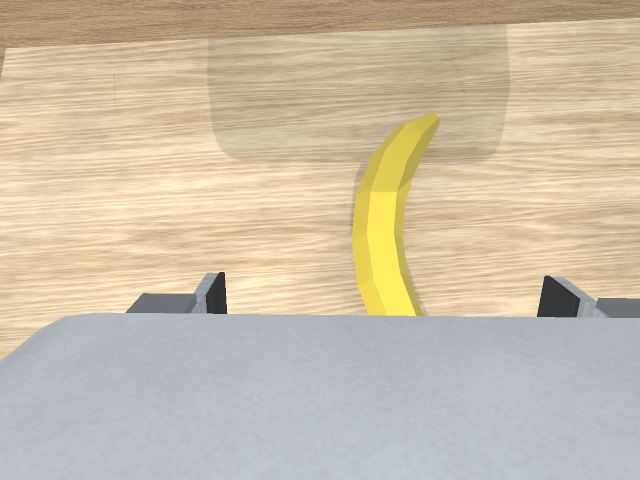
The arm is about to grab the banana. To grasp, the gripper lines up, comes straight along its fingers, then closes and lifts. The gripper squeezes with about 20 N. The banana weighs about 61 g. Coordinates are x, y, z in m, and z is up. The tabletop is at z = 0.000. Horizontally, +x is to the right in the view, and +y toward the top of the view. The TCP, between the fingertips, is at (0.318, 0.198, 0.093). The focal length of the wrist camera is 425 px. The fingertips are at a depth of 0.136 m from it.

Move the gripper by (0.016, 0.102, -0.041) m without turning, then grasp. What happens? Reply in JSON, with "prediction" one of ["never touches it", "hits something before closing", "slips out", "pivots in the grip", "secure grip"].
{"prediction": "never touches it"}

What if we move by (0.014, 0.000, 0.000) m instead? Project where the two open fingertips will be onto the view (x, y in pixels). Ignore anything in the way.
(270, 302) and (581, 305)

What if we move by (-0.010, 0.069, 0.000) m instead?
(211, 114) and (482, 118)

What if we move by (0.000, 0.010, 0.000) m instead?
(228, 273) and (533, 276)

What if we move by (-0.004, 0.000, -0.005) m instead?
(216, 304) and (517, 308)

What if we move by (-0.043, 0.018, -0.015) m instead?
(121, 260) and (394, 263)

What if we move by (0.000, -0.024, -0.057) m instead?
(250, 377) and (480, 379)

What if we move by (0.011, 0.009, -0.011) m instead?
(265, 282) and (548, 285)
